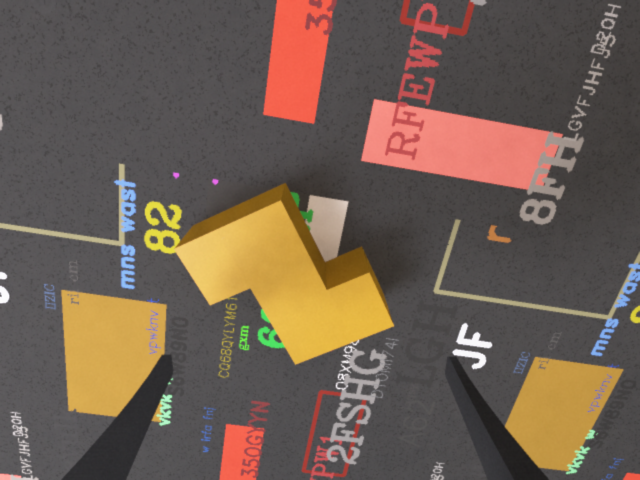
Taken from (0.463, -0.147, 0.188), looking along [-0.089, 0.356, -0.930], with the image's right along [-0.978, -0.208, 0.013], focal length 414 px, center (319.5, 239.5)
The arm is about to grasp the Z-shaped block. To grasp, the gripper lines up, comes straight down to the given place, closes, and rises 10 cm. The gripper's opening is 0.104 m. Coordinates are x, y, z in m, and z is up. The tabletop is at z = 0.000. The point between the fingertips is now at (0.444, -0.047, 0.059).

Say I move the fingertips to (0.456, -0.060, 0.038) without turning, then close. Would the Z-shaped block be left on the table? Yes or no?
Yes

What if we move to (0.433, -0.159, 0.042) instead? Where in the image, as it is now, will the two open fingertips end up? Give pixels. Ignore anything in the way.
(253, 53) and (572, 60)

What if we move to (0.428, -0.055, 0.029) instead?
(232, 309) and (465, 311)
